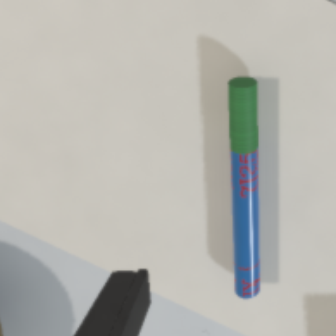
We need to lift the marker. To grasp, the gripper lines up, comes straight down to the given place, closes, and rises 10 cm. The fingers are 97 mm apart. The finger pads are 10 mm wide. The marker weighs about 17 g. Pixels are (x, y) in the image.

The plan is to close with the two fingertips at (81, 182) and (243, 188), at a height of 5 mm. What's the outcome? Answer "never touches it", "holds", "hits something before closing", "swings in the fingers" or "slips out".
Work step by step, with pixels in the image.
Way in: a finger hits the marker at (243, 205).
Answer: hits something before closing
